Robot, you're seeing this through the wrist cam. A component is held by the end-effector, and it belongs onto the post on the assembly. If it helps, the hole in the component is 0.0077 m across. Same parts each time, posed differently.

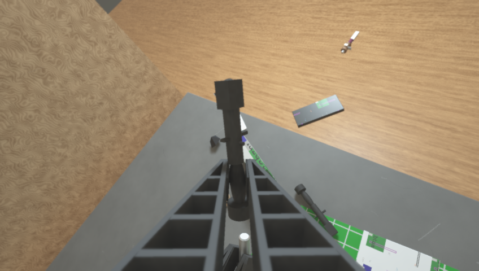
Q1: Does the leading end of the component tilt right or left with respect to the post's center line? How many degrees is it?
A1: Right, 5 degrees
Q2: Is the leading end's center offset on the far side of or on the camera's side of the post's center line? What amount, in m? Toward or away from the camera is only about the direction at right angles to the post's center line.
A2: Camera's side, 0.0059 m

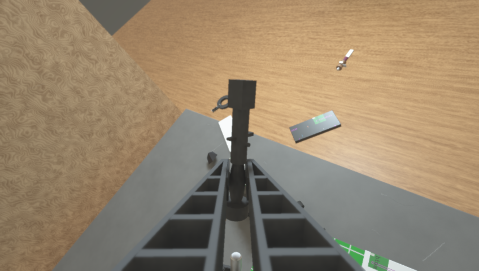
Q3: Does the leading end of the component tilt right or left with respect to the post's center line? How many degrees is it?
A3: Left, 3 degrees
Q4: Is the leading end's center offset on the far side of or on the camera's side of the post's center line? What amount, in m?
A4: Far side, 0.0025 m

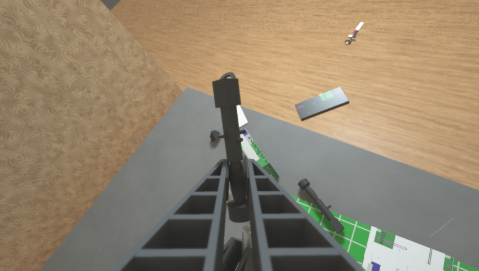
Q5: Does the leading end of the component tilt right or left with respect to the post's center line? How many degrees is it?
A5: Right, 7 degrees
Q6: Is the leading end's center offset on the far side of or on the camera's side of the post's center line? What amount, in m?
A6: Camera's side, 0.0006 m

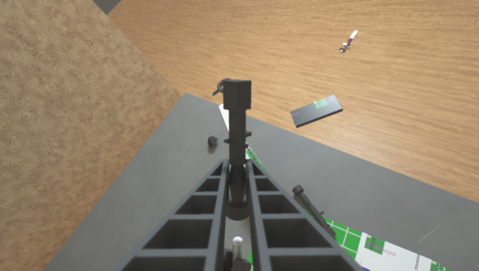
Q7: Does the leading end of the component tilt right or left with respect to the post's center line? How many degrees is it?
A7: 0 degrees
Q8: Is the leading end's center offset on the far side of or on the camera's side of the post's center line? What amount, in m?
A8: 0.0000 m

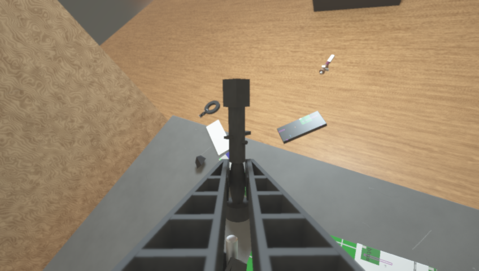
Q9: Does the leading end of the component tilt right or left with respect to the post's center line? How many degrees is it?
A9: 0 degrees
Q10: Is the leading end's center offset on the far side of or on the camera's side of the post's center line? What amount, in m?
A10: Far side, 0.0003 m

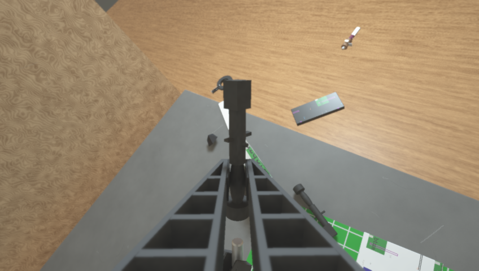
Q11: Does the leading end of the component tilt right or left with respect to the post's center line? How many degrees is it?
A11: 0 degrees
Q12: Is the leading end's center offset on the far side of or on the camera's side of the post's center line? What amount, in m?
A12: Far side, 0.0039 m

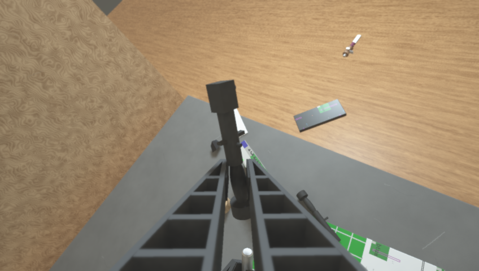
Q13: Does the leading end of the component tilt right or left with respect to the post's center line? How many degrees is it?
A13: Right, 9 degrees
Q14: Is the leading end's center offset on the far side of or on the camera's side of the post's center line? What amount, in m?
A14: Far side, 0.0019 m
